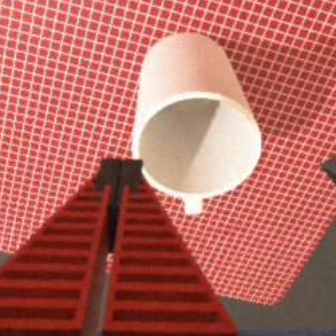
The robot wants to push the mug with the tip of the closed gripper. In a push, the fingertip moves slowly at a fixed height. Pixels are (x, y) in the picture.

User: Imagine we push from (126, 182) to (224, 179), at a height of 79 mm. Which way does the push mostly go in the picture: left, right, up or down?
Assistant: right

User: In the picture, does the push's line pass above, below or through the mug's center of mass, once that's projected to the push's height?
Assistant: Below it

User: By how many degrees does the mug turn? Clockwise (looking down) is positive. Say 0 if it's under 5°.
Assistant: -32
